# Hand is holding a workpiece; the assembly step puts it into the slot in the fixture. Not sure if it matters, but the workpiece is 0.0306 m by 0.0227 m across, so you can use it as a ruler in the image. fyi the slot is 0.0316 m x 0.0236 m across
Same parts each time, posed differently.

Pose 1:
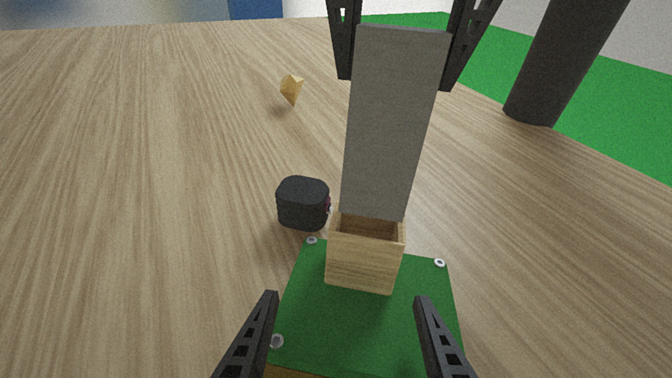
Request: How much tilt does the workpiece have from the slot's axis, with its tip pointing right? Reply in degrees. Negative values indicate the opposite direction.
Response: 0.0
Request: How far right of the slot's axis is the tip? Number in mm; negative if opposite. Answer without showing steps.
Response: 0
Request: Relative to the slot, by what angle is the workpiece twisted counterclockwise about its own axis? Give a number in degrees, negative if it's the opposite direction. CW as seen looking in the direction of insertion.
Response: 0.0
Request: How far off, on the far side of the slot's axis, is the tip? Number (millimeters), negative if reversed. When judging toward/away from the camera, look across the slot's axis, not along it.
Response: 0
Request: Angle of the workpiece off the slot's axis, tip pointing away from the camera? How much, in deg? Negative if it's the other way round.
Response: 0.0

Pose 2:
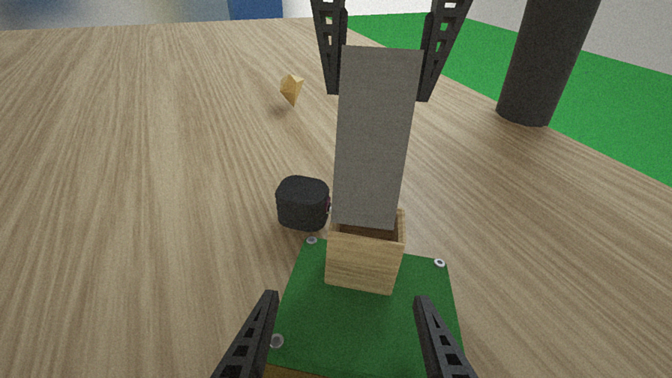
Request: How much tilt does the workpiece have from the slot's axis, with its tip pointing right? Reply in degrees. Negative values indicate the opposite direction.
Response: 2.3
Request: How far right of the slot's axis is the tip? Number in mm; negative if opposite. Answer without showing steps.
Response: -3
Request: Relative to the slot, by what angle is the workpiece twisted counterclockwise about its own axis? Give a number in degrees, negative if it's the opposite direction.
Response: 1.1
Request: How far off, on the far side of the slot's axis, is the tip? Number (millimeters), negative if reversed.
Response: -1
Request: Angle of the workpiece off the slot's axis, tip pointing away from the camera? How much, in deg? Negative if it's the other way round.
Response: -9.6

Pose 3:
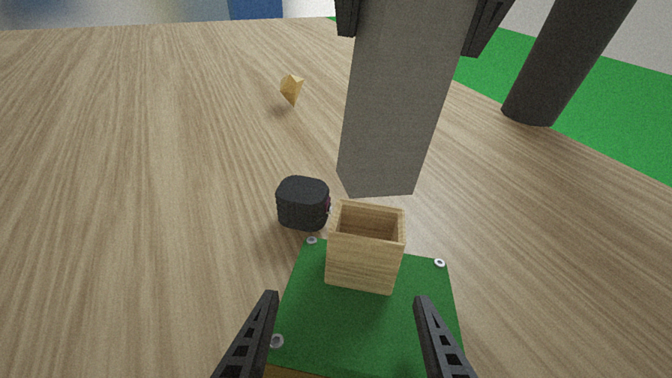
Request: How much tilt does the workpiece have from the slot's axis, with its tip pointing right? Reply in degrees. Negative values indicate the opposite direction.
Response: -3.1
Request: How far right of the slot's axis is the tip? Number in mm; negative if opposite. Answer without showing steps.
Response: -1
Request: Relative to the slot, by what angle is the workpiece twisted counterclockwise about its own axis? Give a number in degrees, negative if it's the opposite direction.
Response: 25.3
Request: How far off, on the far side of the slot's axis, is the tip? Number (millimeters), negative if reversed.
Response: -2
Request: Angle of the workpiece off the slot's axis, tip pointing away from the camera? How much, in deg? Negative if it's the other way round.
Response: 0.0

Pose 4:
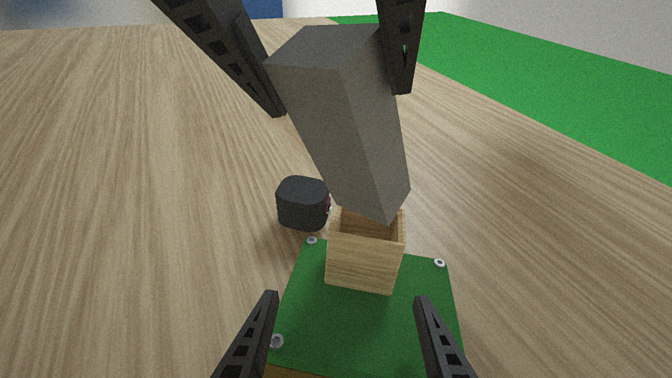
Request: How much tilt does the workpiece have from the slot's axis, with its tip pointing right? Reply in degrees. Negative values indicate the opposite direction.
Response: 17.3
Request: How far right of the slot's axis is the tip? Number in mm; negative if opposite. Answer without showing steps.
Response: 0
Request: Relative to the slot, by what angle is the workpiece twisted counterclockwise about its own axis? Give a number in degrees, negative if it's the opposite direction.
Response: -27.6
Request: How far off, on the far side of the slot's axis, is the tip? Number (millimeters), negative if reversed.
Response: 0
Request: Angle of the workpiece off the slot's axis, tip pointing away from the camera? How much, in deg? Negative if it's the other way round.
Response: 21.6

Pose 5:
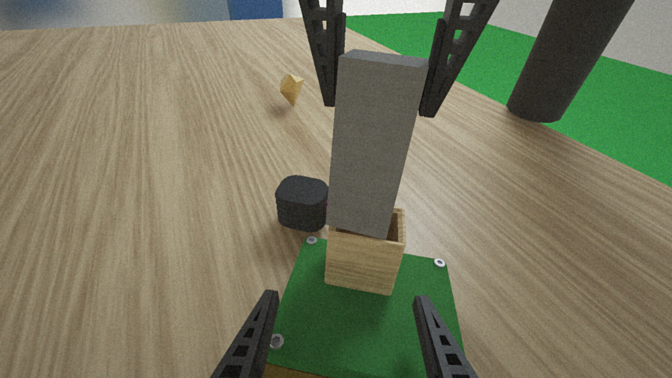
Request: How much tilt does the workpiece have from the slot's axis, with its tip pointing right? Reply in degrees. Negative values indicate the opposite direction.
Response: -0.5
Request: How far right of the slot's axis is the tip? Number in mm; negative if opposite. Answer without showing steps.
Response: -5
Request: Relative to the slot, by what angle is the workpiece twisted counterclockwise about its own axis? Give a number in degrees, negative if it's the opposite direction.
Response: -6.2
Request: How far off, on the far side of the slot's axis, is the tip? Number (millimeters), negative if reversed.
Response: -1
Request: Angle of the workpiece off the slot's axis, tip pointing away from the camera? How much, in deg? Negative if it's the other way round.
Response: 0.4

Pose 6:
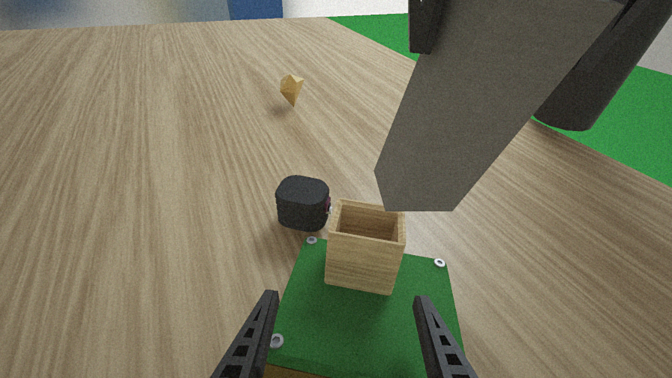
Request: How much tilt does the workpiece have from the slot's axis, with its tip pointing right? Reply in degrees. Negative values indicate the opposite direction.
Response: -10.0
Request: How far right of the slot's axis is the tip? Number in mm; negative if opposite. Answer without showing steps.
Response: 17
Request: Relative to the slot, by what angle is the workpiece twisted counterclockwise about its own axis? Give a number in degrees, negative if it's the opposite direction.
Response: 19.1
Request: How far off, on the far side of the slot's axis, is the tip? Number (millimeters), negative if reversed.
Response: -7
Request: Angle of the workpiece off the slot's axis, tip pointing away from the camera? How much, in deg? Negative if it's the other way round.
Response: 13.4
